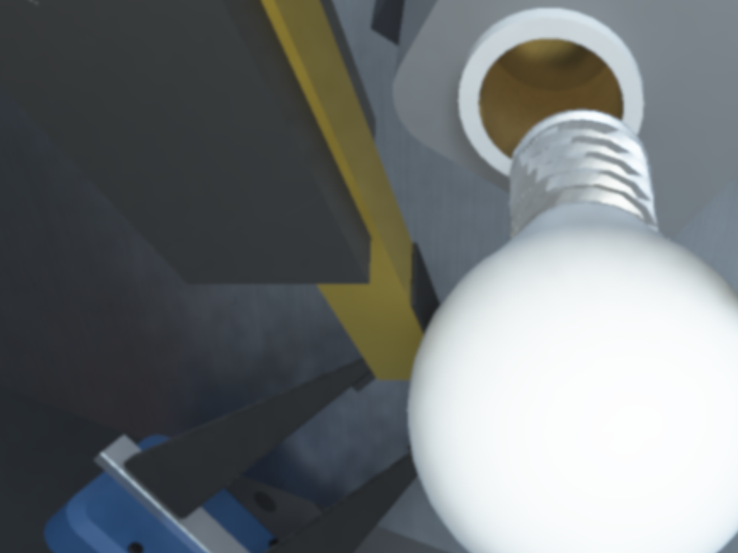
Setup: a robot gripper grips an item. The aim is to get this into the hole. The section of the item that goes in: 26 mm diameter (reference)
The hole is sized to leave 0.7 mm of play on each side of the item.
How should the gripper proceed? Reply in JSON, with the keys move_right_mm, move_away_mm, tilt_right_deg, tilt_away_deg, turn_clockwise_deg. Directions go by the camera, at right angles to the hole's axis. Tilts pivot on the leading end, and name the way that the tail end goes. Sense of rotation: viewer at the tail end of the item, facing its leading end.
{"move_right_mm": -5.4, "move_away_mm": -2.2, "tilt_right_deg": -2, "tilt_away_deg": 3, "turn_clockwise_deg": 0}
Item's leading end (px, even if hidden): (580, 172)
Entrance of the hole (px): (551, 109)
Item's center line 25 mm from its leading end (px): (585, 265)
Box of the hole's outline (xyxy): [478, 37, 624, 171]
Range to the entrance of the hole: 19.4 cm
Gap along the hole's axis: 14.6 mm
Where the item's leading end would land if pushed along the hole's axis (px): (579, 120)
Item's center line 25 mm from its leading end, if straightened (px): (581, 270)
